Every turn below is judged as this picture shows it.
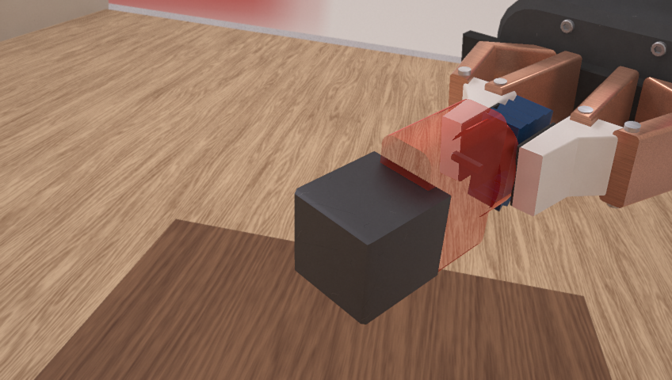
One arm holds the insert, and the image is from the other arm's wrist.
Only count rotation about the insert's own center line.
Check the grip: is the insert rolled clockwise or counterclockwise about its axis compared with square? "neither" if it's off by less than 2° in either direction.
Clockwise

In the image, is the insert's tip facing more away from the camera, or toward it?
Toward
